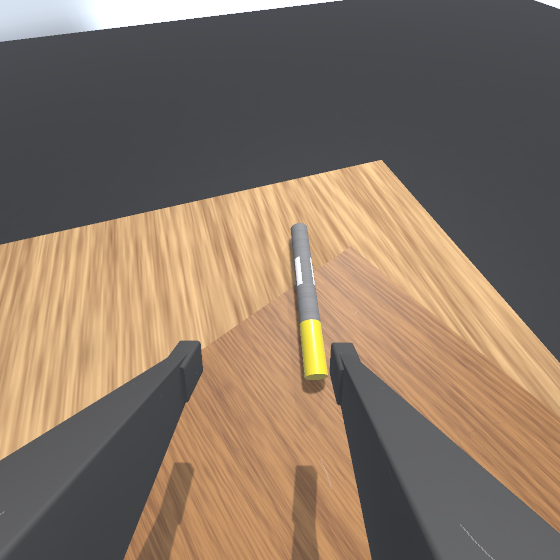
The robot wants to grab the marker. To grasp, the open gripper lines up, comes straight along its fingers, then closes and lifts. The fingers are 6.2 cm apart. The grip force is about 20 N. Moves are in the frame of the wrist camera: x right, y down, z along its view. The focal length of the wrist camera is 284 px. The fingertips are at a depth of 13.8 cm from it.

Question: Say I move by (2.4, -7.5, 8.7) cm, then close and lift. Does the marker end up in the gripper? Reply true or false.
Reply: false

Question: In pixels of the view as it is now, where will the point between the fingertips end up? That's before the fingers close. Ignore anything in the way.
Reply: (301, 232)

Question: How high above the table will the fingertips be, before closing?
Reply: 4.3 cm

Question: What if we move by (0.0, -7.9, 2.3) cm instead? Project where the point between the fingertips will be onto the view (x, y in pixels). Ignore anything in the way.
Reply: (267, 206)

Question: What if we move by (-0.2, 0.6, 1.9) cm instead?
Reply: (264, 359)
